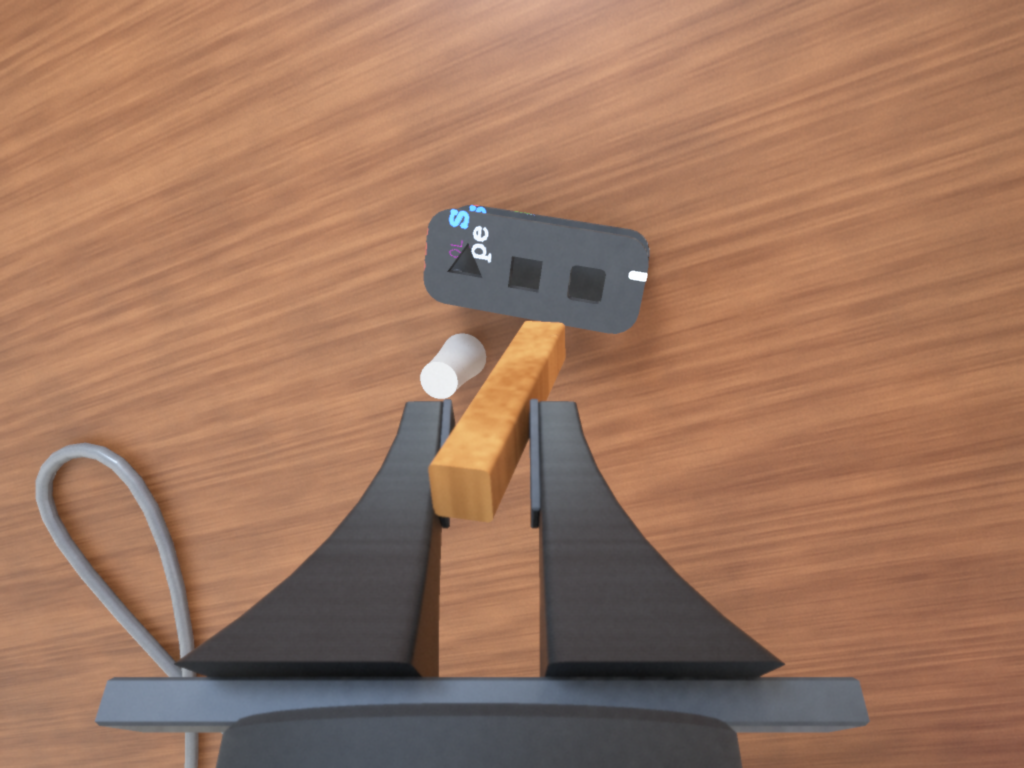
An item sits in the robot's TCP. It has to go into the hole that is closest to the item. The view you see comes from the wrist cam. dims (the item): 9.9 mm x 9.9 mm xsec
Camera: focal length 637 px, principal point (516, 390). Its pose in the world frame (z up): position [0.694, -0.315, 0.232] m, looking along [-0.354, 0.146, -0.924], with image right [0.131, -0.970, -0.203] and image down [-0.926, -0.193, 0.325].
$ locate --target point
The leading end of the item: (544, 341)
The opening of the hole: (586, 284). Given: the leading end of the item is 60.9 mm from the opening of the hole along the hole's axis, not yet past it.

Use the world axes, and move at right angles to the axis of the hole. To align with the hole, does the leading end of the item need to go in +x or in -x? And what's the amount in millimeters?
+x, 3.5 mm
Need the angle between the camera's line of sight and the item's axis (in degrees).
26.4 deg
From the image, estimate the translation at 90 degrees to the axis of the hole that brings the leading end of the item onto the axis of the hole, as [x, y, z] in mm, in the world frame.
[3.5, -3.0, 0.0]
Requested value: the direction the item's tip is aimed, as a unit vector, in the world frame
[0.15, -0.03, -0.99]
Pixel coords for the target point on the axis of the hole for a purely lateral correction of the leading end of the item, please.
(559, 329)
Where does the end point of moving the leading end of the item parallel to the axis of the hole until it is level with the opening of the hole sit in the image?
(575, 294)
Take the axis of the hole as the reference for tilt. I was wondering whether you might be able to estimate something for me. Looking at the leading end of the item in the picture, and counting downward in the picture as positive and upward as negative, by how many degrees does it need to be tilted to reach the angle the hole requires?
+8.5°
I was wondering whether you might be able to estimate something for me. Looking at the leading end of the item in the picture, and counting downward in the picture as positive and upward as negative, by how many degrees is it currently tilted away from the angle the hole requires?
-8.5°
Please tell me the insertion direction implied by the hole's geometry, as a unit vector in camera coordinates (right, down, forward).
[0.20, -0.32, 0.92]
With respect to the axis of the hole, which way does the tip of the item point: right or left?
Right
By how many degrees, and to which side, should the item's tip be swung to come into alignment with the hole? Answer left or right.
3.0 degrees, left
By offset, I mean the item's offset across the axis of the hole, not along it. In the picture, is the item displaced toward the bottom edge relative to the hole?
Yes
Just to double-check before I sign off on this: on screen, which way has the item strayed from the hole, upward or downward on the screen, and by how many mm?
Downward, 3.1 mm
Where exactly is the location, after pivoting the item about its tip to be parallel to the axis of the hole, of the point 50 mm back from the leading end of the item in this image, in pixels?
(494, 419)
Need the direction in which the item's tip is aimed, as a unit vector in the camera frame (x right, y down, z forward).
[0.25, -0.46, 0.85]
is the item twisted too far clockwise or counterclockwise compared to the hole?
counterclockwise
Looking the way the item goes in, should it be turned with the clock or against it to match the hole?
With it
